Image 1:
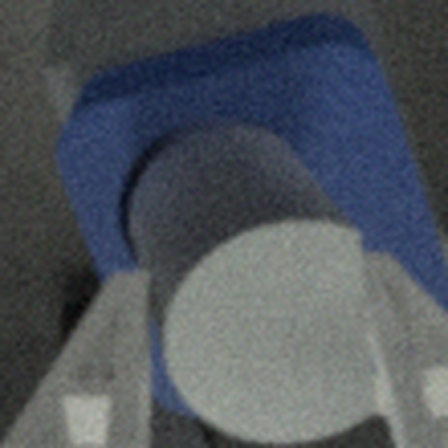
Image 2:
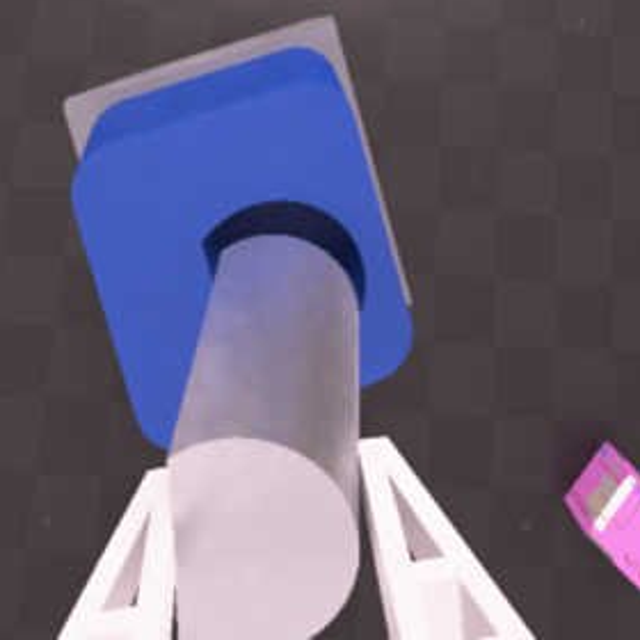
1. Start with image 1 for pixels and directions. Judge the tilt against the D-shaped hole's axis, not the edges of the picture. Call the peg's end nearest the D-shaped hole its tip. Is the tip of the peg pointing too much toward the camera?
No
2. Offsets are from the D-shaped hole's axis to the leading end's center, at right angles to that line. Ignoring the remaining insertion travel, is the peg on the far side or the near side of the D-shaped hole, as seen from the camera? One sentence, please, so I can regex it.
It is on the near side.
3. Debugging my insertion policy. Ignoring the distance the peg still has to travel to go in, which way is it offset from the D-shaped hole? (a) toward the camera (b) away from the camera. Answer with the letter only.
a
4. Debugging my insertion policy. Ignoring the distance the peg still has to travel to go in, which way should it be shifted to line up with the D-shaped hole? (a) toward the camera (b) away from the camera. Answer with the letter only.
b
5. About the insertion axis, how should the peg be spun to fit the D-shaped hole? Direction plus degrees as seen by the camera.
CCW 13°
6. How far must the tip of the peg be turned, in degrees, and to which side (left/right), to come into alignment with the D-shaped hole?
9 degrees, right
